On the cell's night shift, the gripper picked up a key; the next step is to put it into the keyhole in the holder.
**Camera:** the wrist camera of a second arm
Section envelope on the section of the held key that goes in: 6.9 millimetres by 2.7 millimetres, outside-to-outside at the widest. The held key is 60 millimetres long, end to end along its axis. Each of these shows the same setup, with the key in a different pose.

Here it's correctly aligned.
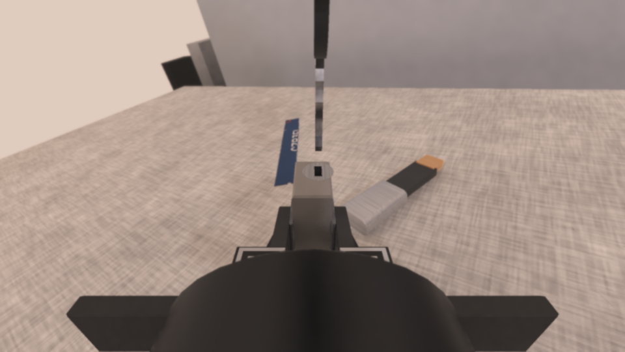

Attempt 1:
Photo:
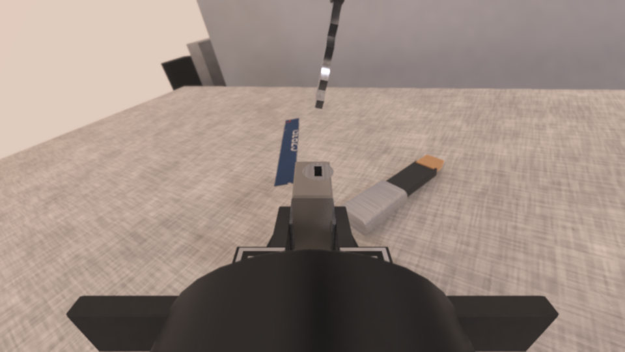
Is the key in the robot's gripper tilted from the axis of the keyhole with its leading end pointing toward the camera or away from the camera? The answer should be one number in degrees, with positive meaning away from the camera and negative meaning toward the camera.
-14

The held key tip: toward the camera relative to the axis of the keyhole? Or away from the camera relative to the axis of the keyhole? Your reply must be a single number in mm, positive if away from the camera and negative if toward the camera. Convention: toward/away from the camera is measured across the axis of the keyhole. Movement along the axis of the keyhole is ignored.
4.1

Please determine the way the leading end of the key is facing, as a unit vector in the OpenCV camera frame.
[-0.17, 0.91, 0.37]
